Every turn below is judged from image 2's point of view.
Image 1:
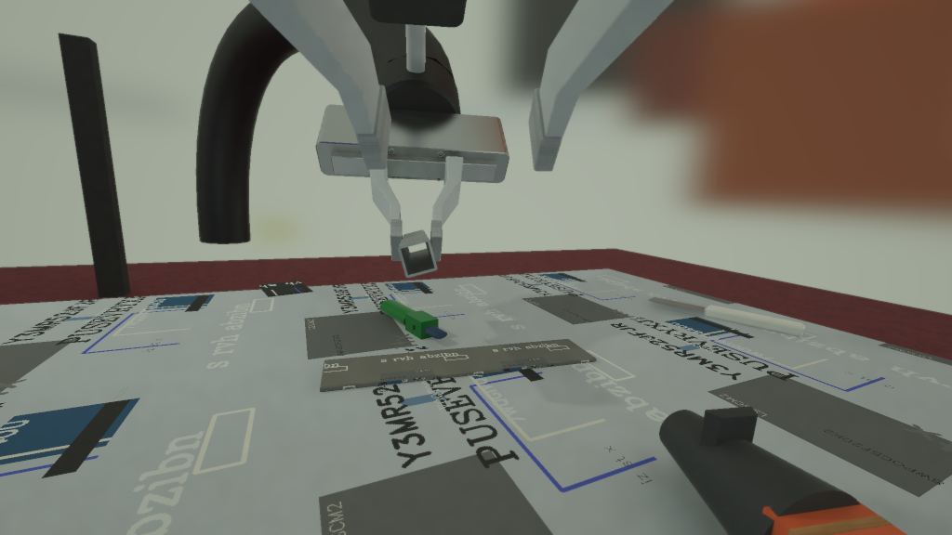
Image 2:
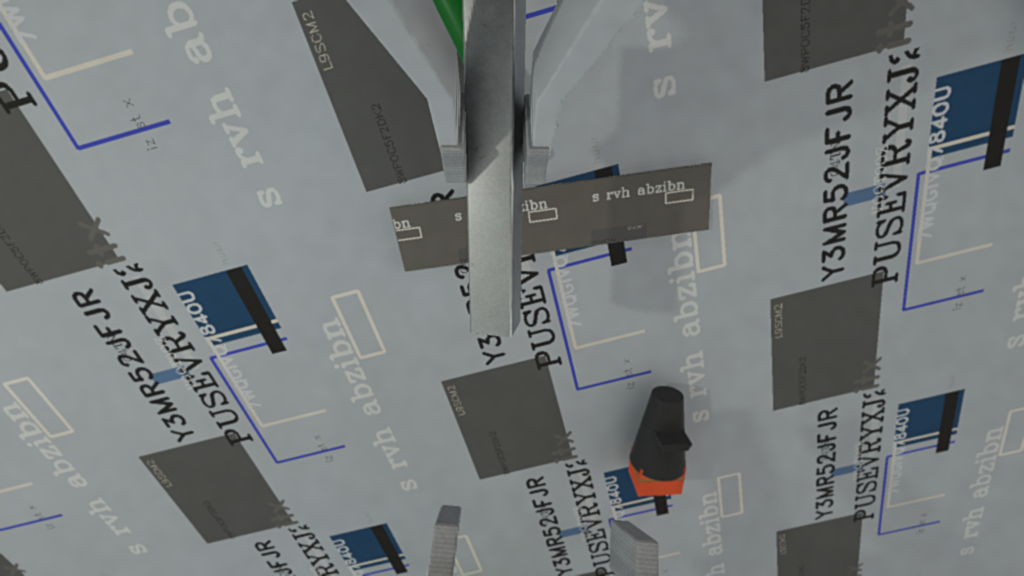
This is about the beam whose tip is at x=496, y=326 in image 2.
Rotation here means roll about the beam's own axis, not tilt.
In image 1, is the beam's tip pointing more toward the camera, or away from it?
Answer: Toward
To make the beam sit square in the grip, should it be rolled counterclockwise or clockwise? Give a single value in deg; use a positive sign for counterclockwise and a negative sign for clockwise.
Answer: 16
